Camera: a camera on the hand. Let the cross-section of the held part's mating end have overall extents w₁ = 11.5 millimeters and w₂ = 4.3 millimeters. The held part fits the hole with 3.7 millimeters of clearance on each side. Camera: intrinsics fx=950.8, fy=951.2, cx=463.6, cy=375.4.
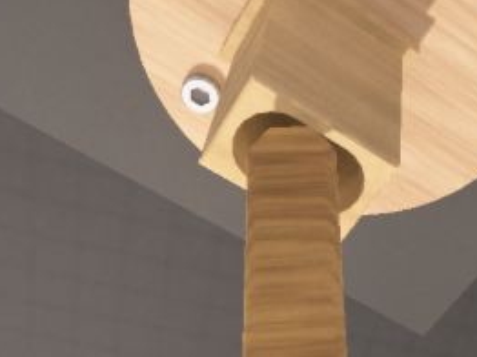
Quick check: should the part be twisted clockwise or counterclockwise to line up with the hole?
clockwise
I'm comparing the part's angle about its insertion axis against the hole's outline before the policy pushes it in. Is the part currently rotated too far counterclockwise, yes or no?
Yes.
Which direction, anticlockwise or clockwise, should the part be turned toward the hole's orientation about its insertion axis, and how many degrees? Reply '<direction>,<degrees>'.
clockwise,34
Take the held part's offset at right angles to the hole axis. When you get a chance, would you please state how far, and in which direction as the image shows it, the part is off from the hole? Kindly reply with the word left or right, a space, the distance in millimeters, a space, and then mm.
left 2 mm
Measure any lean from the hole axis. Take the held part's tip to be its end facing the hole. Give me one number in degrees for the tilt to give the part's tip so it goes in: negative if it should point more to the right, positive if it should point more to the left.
-8°
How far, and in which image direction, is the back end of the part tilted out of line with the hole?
8° to the right
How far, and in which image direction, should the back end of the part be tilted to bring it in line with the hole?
8° to the left
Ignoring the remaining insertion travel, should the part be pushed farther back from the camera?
Yes.
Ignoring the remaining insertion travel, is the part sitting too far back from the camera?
No.
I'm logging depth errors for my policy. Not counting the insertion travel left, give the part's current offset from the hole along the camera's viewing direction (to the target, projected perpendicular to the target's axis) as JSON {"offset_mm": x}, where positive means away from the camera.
{"offset_mm": -5}
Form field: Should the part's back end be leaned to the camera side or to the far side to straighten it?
The back end should be leaned 13° to the camera side.
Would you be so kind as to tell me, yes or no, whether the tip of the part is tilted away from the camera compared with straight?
No
